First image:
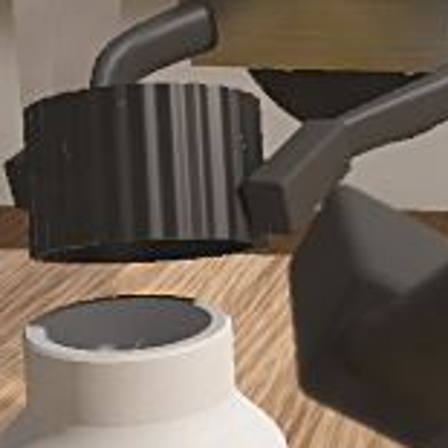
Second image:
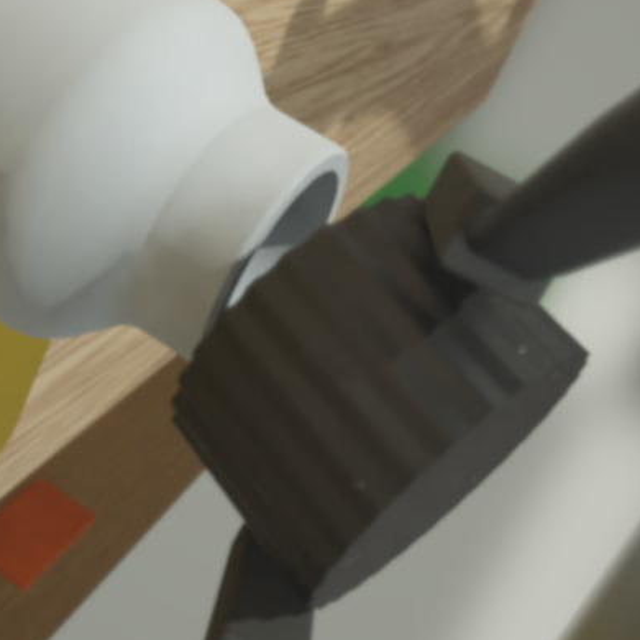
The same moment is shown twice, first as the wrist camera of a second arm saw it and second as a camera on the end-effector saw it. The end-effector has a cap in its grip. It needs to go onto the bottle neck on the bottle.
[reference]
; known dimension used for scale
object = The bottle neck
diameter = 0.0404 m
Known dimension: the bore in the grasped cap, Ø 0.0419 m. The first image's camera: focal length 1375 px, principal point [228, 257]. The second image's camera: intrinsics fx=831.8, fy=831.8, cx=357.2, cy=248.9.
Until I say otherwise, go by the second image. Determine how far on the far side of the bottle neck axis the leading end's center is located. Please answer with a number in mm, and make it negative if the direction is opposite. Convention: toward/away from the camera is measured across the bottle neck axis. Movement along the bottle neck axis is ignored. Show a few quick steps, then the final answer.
The second image: leading end at [316, 322], bottle neck at [281, 263]
The first image: leading end at [149, 252], bottle neck at [126, 323]
Let g be the gap along the axis, d the offset away from the second image's camera, and s the offset downward in the second image
s ≈ 4.7 mm
In the second image it looks 8.5 mm out along the axis: 0.97 g + 0.23 d = 8.5
In the first image it looks 5.5 mm across the axis (right is positive): -0.8 d - 0.6 s = 5.5
Solving: g = 11.2 mm, d = -10.4 mm
So: -10.4
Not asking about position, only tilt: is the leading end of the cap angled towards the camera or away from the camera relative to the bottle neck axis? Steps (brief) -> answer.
If it were straight, the cap would be seen about 81° from end-on
It's seen about 69° from end-on
Its back end leans 81 - 69 = 12° towards the camera, so its leading end points away from the camera
So: Away
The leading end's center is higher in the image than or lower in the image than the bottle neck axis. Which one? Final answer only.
Lower
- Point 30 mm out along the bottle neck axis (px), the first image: [116, 170]
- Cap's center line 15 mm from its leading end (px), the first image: [145, 177]
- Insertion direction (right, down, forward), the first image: [0.04, 0.96, 0.26]
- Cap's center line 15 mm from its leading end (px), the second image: [385, 401]
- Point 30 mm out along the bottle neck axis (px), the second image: [448, 365]
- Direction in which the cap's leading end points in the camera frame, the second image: [-0.63, -0.67, 0.39]
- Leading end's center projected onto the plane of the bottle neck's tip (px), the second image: [250, 281]
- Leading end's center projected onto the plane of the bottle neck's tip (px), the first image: [153, 306]
